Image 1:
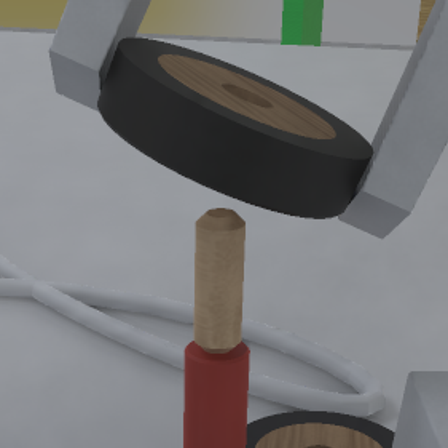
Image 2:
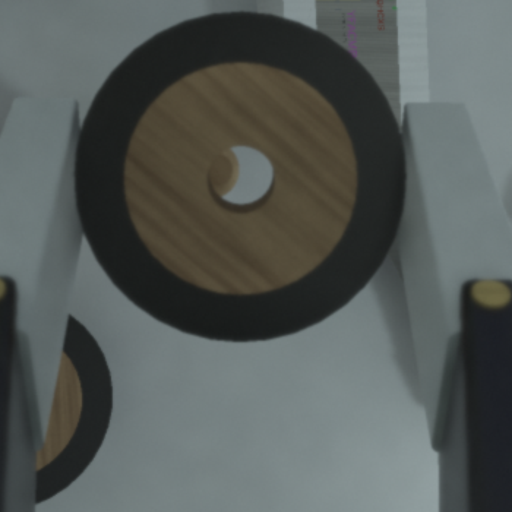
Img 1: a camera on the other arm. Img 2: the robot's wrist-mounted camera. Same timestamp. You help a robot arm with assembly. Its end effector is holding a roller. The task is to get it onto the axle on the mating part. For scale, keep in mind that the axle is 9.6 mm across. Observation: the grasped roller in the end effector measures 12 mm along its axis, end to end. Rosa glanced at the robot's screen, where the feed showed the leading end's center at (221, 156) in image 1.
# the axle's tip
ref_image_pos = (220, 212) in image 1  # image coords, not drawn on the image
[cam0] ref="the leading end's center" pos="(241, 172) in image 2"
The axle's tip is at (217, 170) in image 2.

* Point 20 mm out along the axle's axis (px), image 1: (223, 103)
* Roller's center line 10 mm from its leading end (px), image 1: (243, 104)
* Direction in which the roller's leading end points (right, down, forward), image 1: [-0.35, 0.79, 0.50]
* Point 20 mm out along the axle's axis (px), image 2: (263, 173)
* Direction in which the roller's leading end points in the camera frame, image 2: [-0.03, -0.14, 0.99]
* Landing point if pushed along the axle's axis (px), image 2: (217, 170)
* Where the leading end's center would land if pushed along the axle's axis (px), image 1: (220, 212)
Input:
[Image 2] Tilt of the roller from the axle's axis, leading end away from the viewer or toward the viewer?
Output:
Away
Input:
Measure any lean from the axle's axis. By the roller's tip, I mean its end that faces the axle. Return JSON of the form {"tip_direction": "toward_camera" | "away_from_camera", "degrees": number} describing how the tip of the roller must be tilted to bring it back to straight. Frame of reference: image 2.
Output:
{"tip_direction": "toward_camera", "degrees": 21.3}
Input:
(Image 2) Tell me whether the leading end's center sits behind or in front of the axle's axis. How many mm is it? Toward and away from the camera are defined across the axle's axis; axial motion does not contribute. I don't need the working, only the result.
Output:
0.1 mm behind
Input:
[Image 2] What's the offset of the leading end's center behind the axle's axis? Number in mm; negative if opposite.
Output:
0.1
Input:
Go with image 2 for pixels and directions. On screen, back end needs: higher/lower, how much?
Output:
Higher, 5.8°
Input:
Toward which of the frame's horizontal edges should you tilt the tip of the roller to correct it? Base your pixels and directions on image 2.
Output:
Toward the bottom edge
